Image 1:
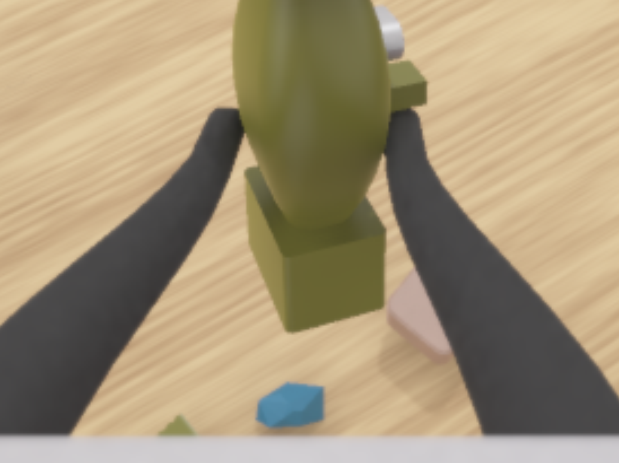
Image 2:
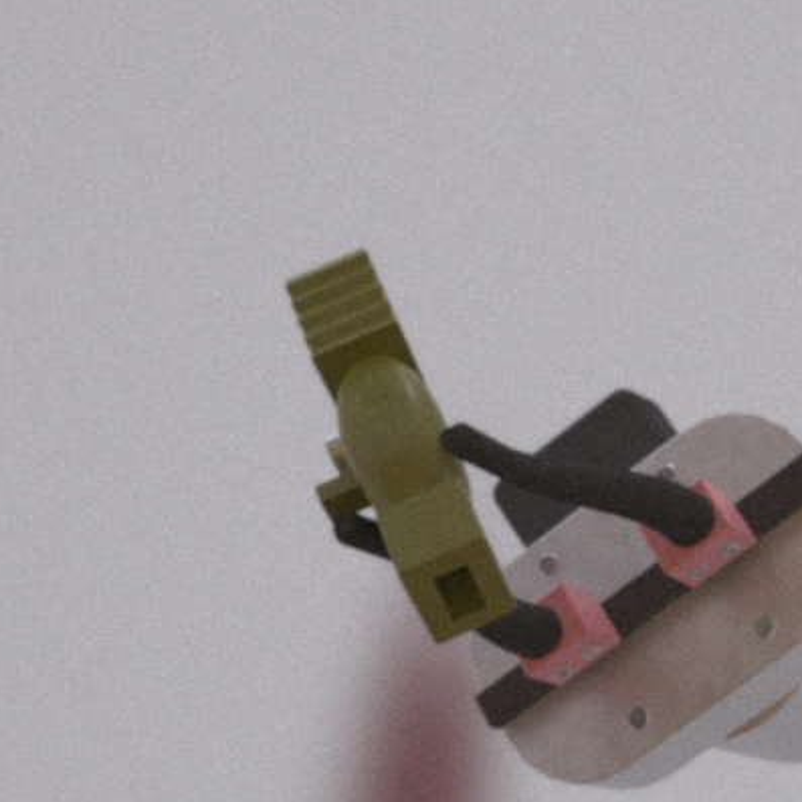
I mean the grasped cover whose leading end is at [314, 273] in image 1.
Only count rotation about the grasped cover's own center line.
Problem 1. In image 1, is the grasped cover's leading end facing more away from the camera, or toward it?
Away

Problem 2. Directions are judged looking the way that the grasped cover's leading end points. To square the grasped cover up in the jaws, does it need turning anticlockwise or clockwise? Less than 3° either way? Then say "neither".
Clockwise

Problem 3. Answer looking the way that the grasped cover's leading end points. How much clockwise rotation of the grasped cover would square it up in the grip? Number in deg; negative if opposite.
+21

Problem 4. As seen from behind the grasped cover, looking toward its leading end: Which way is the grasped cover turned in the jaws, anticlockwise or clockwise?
Anticlockwise
